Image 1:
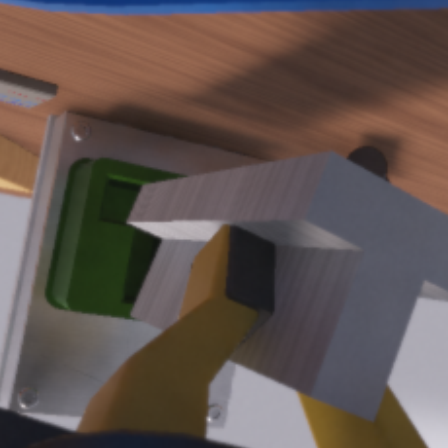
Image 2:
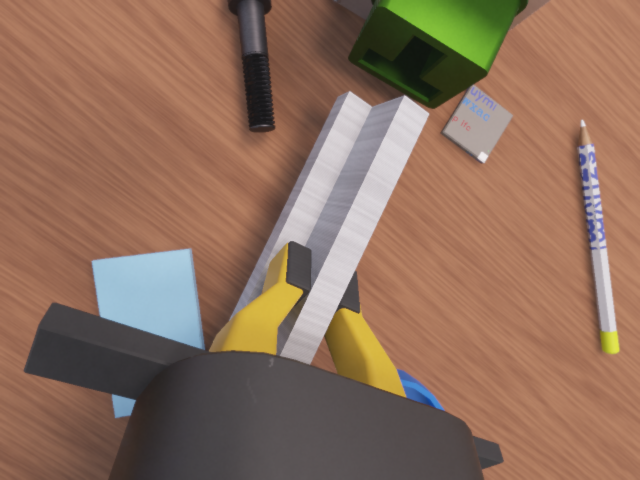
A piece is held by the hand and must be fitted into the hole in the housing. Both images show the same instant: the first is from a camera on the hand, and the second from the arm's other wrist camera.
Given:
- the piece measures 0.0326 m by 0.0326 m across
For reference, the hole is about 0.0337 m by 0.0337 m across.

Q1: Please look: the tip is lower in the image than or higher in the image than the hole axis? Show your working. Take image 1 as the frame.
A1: Tip at (173, 266), hole at (155, 245)
Gap along the axis ≈ 21.6 mm
Pushed straight in, it lands at (152, 262)
Its miss has a component of 17.0 px toward the bottom of the picture
Scale that way ≈ 3.42 px/mm
Offset = 17.0 / 3.42 = 5.0 mm
Answer: lower

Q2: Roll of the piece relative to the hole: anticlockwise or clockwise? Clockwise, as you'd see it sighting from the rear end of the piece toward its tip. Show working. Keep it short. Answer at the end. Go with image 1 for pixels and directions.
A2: Across its tip, its midline runs from (149, 323) to (197, 210)
Matched to the hole, that would run from (162, 326) to (184, 206)
So it's rolled about 13° clockwise
Answer: clockwise
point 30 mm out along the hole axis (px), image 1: (187, 248)
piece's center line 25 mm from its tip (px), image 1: (204, 271)
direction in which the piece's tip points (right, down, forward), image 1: [-0.43, 0.01, 0.90]
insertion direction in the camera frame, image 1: [-0.43, 0.01, 0.90]
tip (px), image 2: (391, 112)
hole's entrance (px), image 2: (410, 65)
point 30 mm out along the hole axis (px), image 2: (376, 135)
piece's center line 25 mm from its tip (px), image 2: (362, 172)
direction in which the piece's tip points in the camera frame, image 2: [0.43, -0.90, 0.03]
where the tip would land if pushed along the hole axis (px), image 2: (415, 60)
